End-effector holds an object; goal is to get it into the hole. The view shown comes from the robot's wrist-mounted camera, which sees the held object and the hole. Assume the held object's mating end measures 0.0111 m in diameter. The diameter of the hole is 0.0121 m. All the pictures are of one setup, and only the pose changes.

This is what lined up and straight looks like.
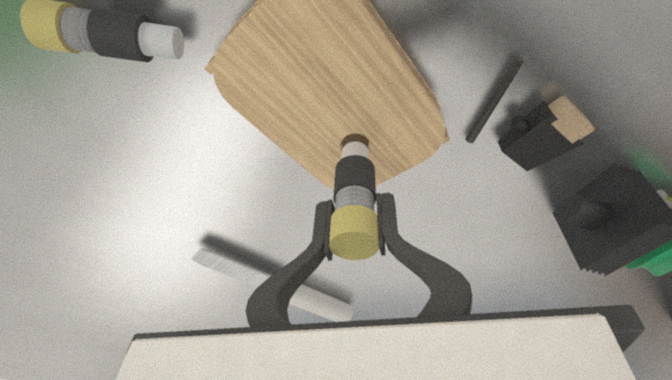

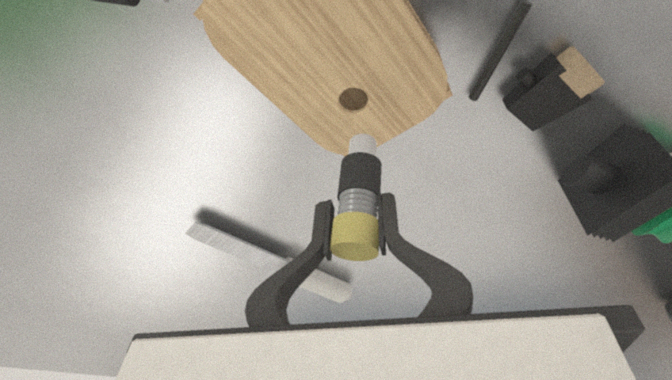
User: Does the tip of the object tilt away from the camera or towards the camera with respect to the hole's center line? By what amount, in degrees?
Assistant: 10° towards

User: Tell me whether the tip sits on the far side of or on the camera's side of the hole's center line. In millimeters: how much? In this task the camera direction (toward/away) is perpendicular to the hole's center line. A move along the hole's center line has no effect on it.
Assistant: 11 mm to the far side
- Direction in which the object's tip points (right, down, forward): [0.10, -0.84, 0.53]
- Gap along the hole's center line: 12 mm

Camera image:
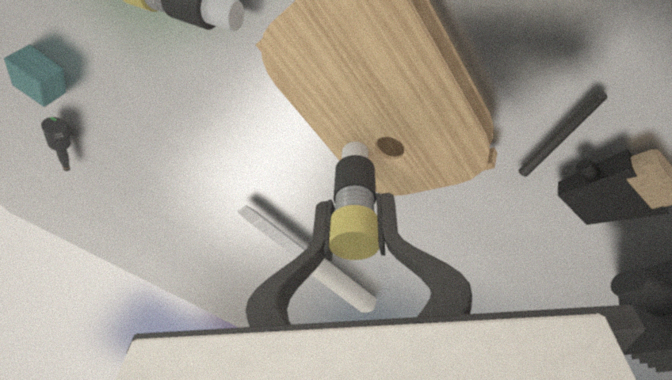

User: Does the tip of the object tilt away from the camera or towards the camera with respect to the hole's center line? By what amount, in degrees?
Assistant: 10° away

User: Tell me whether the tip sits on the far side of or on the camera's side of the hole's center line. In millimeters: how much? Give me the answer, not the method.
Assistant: 7 mm to the far side
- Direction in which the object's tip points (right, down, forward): [0.04, -0.73, 0.68]
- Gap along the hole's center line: 2 mm

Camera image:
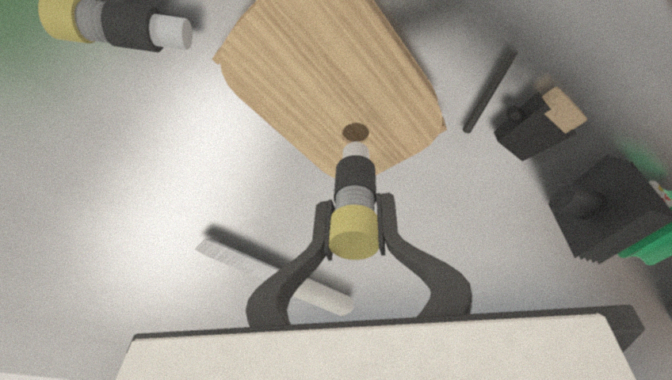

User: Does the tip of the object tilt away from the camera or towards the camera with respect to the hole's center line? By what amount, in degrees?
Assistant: 0°

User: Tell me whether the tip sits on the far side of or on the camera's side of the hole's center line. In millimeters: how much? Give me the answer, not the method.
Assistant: 0 mm
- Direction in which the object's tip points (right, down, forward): [0.05, -0.72, 0.69]
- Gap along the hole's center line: 12 mm
